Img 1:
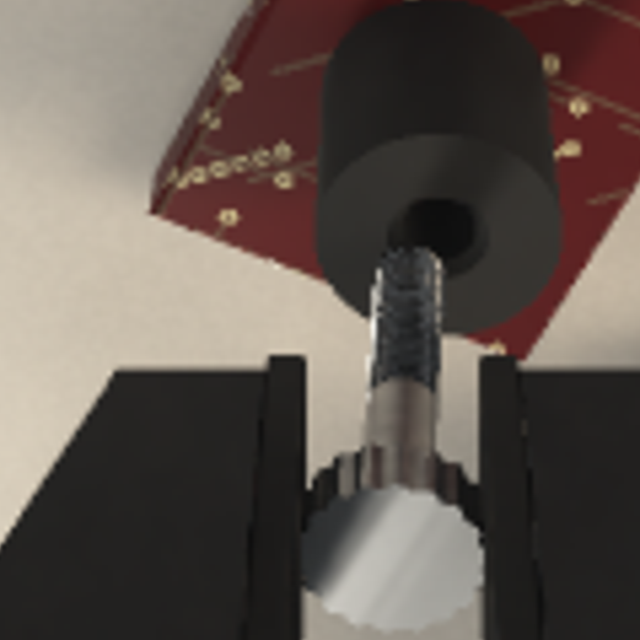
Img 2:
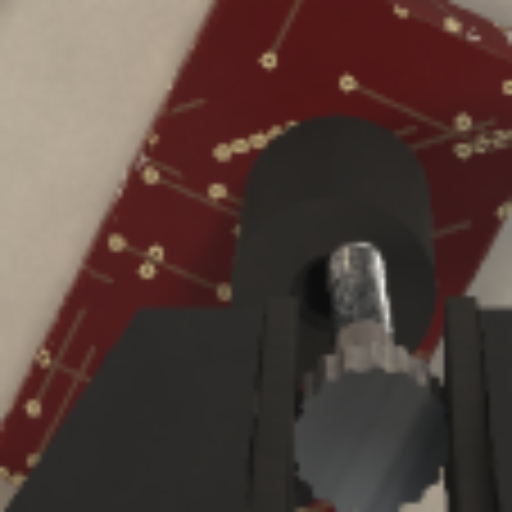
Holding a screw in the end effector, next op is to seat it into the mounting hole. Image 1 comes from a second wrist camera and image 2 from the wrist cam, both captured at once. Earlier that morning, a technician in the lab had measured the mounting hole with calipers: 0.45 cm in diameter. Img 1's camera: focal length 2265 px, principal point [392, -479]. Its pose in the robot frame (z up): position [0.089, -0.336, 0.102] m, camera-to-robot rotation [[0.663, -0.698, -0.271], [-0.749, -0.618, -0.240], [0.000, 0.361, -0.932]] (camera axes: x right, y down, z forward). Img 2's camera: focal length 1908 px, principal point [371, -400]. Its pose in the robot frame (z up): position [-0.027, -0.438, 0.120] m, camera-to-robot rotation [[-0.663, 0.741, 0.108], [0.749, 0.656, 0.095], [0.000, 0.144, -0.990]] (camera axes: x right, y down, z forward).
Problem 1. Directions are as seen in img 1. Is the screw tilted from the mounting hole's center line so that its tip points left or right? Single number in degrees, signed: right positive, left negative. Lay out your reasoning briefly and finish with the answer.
Tip at [410, 271]
20 mm back along its center line: [393, 539]
If it were straight, that would be at [413, 538]
The difference has a component of 20.1 px left
At about 19.91 px/mm, that's 20.1 / 19.91 = 1.0 mm
Its tail end leans asin(1.0 / 20) = 3° that way, so its tip points right
Final answer: 3
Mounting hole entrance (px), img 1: [438, 237]
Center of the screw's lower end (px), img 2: [356, 266]
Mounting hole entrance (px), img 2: [333, 293]
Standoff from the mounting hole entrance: 0.2 mm
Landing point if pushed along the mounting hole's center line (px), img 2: [356, 264]
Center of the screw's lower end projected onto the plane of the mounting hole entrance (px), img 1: [410, 268]
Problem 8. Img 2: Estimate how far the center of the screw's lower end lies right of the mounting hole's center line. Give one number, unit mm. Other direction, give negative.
1.6
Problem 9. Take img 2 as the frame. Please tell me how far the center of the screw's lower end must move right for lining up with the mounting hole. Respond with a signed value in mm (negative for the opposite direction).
-1.6
